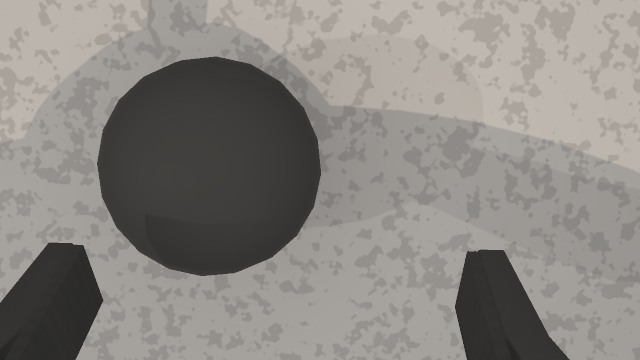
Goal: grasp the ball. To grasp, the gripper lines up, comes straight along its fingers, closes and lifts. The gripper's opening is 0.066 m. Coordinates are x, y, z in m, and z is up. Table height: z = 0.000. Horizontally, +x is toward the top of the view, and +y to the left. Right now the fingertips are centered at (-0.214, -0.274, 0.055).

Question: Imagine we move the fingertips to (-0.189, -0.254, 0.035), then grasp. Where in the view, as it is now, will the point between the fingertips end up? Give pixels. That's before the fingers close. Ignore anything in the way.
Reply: (191, 135)

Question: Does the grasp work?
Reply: Yes
